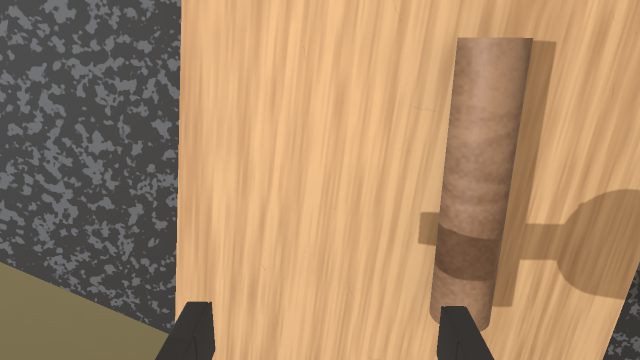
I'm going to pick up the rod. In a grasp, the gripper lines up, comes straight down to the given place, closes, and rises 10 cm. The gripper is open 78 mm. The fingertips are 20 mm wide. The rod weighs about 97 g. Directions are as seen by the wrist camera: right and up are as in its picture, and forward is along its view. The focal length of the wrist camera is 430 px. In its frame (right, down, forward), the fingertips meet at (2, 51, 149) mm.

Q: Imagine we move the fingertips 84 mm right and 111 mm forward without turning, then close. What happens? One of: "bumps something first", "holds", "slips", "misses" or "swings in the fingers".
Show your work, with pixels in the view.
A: Open fingertips: (397, 264) and (527, 266)
Their height above the table: 13 mm
Way in: clear.
The fingers overlap it by 23 mm from their tips.
Width at the pads: 35 mm
Once gripped, the pads press on it head-on.
Weight: about 97 g
Center of mass: (474, 190), 50 mm horizontally from the middle of where it's gripped
The pads can hold that.
Answer: holds

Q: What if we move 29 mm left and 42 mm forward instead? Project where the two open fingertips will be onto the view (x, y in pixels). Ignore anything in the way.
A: (172, 293) and (347, 296)

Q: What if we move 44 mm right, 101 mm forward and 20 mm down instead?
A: (331, 301) and (465, 303)

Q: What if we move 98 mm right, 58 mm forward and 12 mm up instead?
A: (446, 259) and (610, 262)

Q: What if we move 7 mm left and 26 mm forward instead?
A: (213, 304) and (404, 307)

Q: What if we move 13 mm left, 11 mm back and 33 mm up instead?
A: (165, 233) and (408, 237)

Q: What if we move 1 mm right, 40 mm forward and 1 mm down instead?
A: (238, 297) and (415, 300)
